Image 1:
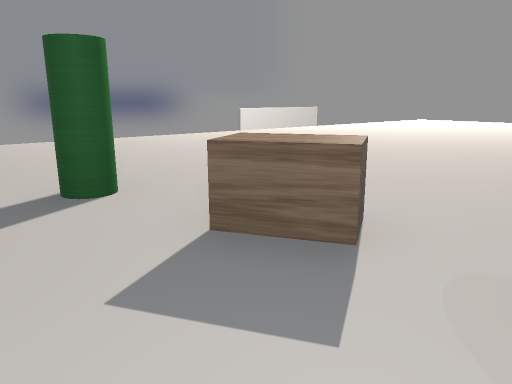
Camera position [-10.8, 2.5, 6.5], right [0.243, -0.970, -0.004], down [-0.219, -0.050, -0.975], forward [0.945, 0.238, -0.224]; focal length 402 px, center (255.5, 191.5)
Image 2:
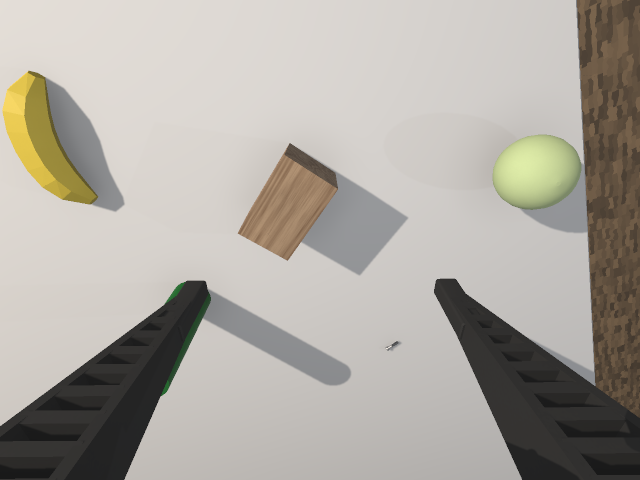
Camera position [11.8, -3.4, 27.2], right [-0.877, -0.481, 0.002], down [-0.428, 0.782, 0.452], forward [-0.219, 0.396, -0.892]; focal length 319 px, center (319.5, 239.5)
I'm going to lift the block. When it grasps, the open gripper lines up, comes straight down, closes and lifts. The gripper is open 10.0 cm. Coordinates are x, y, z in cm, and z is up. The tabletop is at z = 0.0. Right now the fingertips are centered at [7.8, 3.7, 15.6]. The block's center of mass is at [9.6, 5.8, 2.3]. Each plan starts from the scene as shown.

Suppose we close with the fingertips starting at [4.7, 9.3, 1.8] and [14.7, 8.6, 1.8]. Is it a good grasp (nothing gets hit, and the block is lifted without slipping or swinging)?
Yes

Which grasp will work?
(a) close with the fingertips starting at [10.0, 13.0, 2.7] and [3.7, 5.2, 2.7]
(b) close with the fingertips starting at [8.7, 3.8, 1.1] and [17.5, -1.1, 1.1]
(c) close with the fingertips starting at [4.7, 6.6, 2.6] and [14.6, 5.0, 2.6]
(c)

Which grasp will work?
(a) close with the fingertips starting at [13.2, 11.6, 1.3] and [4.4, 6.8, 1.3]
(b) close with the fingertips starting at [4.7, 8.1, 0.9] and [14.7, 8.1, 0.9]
(b)

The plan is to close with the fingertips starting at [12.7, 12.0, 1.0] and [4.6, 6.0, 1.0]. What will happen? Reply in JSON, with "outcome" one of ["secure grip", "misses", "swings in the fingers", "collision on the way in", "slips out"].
{"outcome": "slips out"}

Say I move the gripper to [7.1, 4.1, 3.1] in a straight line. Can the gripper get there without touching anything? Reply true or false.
false

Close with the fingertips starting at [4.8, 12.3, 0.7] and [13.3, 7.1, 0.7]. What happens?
It slips out as the fingers close.

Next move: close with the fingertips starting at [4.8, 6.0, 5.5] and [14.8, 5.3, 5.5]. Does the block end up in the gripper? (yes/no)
no
